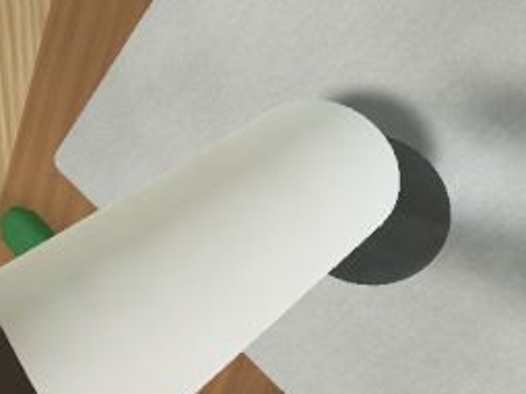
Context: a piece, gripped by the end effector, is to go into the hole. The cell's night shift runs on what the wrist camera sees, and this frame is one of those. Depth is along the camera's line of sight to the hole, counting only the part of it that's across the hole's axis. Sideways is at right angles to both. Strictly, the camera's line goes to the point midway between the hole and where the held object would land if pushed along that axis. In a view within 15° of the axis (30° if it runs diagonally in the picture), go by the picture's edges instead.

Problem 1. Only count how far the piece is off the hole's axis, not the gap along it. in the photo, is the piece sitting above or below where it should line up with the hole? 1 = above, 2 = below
1
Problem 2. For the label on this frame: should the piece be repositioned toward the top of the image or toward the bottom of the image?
Bottom
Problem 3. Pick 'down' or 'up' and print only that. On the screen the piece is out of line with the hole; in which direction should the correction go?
down
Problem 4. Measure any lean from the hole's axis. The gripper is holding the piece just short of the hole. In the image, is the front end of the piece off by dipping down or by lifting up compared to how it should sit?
up
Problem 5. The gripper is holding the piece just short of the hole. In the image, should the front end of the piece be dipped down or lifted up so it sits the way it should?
down
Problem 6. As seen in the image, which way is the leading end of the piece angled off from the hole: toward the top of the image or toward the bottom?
top
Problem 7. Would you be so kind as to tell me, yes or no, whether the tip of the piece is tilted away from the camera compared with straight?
No
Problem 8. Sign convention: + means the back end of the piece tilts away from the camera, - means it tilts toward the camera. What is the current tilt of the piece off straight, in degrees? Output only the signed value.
+7.2
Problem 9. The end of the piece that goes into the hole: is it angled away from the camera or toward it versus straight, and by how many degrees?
Toward the camera, 7.2°
